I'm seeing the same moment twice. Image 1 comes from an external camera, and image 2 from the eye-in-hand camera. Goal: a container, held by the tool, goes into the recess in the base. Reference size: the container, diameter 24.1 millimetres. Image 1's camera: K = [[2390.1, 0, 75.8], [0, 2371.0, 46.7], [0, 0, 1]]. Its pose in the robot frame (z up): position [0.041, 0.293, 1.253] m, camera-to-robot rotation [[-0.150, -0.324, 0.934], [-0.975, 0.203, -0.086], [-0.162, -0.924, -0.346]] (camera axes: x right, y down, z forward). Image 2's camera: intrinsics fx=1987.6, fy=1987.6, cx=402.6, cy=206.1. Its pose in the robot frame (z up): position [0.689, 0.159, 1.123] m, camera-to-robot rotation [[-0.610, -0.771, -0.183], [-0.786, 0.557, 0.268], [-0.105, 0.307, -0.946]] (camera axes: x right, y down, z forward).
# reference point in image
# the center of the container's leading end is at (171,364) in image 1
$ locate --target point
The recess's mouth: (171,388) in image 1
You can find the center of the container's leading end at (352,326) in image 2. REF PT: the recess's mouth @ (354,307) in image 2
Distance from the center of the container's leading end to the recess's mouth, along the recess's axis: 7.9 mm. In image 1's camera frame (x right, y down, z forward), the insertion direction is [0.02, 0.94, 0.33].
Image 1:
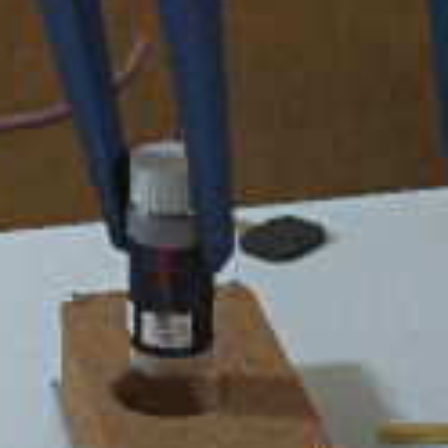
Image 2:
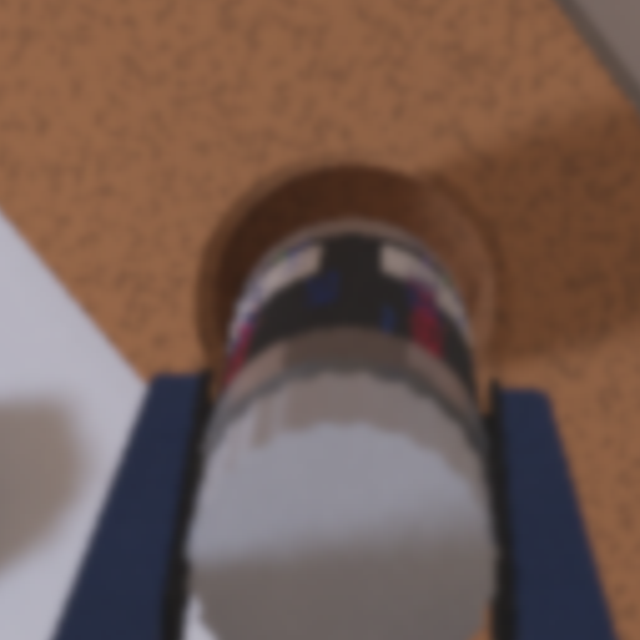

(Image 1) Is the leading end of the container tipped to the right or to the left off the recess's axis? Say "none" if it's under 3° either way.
none
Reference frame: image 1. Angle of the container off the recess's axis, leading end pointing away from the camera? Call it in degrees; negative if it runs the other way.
0.0
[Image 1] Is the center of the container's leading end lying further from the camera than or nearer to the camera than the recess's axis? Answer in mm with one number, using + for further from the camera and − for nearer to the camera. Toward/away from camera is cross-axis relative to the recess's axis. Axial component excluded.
+0.1
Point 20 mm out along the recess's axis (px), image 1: (171,326)
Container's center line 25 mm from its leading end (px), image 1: (171,284)
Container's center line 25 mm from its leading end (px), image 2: (349,401)
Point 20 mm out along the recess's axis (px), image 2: (351,361)
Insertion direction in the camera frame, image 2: [-0.01, -0.22, 0.98]
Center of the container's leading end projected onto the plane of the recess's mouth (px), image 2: (353,306)
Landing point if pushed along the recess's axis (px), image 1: (171,388)
